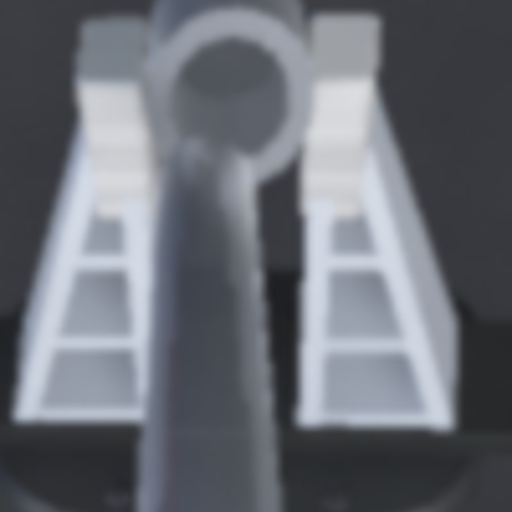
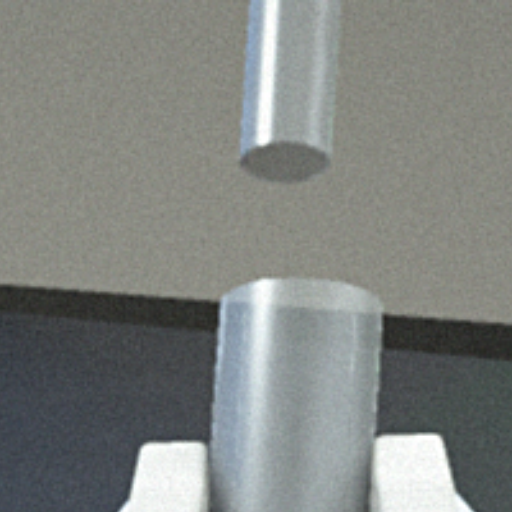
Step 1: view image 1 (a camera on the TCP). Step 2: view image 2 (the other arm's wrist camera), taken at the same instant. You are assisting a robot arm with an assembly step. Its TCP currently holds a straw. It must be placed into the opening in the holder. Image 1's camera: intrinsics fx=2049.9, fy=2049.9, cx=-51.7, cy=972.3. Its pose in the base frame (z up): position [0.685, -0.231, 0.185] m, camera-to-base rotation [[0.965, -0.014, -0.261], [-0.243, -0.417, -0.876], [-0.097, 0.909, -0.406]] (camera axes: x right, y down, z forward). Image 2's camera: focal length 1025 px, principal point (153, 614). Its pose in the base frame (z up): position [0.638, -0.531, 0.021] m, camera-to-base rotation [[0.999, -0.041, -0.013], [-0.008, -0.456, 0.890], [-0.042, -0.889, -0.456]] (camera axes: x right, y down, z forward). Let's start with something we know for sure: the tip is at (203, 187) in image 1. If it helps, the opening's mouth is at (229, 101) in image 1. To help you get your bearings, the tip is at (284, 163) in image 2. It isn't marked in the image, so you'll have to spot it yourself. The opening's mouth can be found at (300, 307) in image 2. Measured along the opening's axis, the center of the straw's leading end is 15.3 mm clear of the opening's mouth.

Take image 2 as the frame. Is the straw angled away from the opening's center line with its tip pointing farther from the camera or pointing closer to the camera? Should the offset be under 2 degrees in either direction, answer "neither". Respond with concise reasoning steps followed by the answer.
Tip at (284, 163)
10 mm back along its center line: (290, 80)
If it were straight, that would be at (290, 80)
The difference has a component of 0.0 px closer to the camera
At about 4.67 px/mm, that's 0.0 / 4.67 = 0.0 mm
Its tail end leans asin(0.0 / 10) = 0° that way
Answer: neither
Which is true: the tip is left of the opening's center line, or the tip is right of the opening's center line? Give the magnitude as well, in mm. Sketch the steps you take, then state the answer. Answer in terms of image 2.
Tip at (284, 163), opening at (300, 307)
Gap along the axis ≈ 15.3 mm
Pushed straight in, it lands at (276, 291)
Its miss has a component of 25.6 px left
Scale that way ≈ 8.39 px/mm
Offset = 25.6 / 8.39 = 3.1 mm
Answer: Left, 3.1 mm
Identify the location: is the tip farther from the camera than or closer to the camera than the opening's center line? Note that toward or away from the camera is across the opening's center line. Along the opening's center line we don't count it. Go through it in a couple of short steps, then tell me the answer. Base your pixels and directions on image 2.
Image 2: tip at (284, 163), opening at (300, 307)
Image 1: tip at (203, 187), opening at (229, 101)
Let g be the gap along the axis, d the offset away from image 2's camera, and s the offset to the right in image 2
s ≈ -3.1 mm
In image 2 it looks 16.2 mm out along the axis: 0.95 g - 0.32 d = 16.2
In image 1 it looks 8.4 mm out along the axis: 0.23 g - 0.97 d + 0.07 s = 8.4
Solving: g = 15.3 mm, d = -5.3 mm
Answer: Closer
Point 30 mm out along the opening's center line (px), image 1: (234, 174)
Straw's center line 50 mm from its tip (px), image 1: (205, 343)
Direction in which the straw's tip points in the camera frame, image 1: [0.09, -0.59, 0.80]
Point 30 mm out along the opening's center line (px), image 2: (316, 66)
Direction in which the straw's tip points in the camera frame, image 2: [-0.07, 1.00, -0.03]
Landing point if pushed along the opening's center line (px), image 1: (202, 149)
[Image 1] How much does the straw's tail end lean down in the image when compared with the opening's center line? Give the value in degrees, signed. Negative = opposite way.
0
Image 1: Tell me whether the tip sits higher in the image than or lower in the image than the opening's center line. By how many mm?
Lower, 5.4 mm
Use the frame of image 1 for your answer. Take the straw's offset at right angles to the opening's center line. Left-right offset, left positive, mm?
2.7 mm
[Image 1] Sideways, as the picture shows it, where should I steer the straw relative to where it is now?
Further right
